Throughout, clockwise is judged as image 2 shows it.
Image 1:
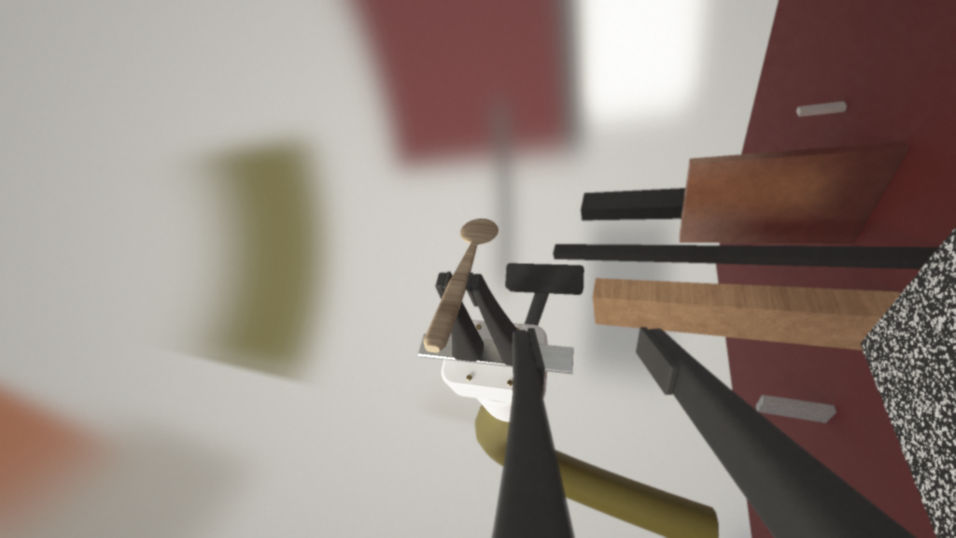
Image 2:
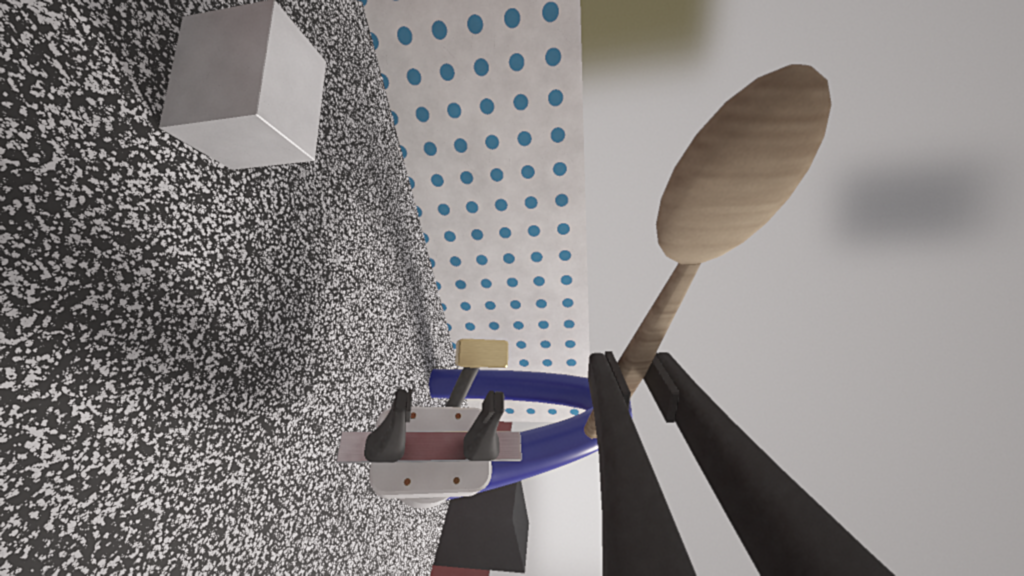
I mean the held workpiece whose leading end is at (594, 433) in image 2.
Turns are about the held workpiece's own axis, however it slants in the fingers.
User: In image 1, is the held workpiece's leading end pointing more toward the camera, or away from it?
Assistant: toward
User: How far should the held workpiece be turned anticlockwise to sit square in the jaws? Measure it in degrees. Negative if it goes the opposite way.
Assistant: -7.3
